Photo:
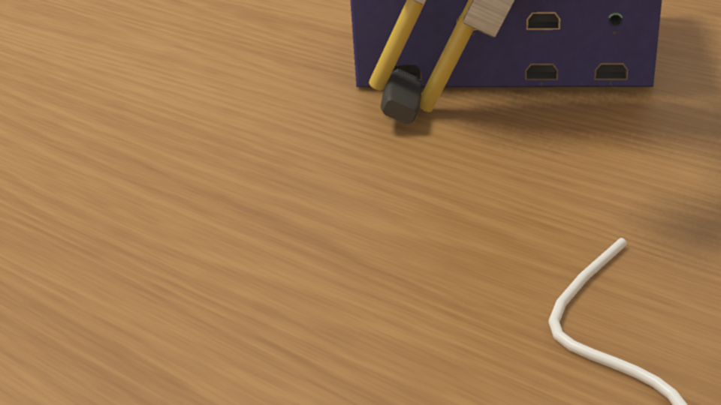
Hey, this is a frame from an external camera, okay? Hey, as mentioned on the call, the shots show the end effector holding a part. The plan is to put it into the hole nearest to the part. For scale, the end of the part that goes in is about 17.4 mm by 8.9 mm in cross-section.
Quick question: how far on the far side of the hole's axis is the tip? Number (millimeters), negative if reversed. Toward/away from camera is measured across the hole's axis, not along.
-0.1
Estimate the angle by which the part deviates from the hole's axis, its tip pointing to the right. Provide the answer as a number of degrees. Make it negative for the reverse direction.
-1
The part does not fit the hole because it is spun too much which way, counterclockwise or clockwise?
clockwise
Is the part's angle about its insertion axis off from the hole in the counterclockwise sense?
No.
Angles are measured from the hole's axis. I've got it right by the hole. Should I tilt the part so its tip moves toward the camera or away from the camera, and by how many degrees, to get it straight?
Tip toward the camera, 2°
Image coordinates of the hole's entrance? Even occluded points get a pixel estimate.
(405, 72)
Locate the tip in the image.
(404, 79)
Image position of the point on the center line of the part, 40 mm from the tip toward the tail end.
(400, 106)
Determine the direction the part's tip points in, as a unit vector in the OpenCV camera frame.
[0.10, -0.50, 0.86]
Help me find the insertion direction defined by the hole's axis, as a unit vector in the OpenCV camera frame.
[0.13, -0.53, 0.84]
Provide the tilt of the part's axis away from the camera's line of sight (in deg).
23°
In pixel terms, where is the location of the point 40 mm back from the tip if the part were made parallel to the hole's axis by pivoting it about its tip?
(398, 108)
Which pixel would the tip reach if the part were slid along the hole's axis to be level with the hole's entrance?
(405, 72)
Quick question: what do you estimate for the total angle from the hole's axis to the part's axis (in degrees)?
3°
